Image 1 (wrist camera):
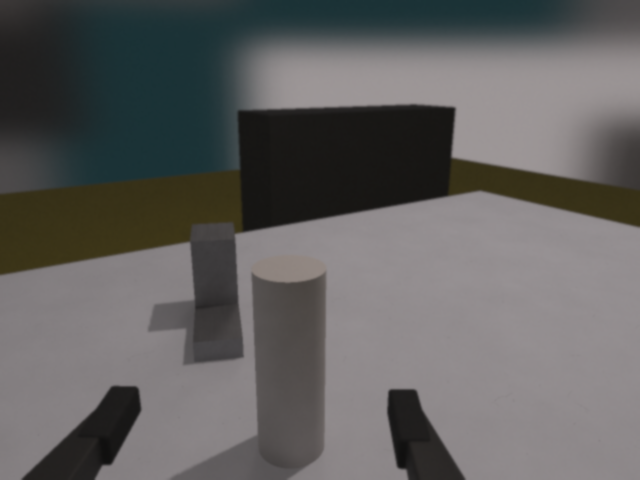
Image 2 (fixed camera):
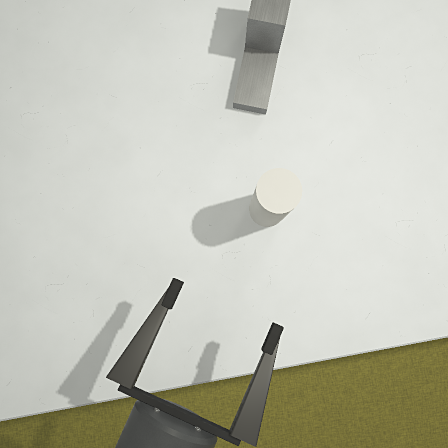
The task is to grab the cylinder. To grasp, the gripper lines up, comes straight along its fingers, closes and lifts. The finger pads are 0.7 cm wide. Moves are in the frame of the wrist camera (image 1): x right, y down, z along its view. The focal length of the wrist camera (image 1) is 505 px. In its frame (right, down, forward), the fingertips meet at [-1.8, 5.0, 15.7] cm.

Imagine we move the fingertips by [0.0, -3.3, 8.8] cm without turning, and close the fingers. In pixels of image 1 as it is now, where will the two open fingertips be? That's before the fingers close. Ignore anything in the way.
[204, 273] and [362, 274]

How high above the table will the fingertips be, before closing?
10.3 cm

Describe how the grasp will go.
It's held firmly, and lifts cleanly.
